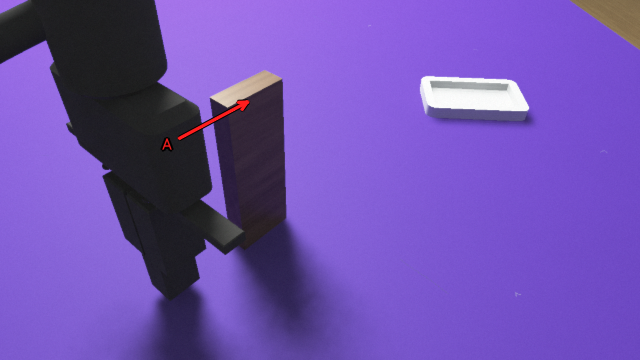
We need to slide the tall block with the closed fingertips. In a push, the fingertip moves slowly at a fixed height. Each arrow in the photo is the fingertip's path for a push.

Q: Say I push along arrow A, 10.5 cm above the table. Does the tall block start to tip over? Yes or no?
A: Yes
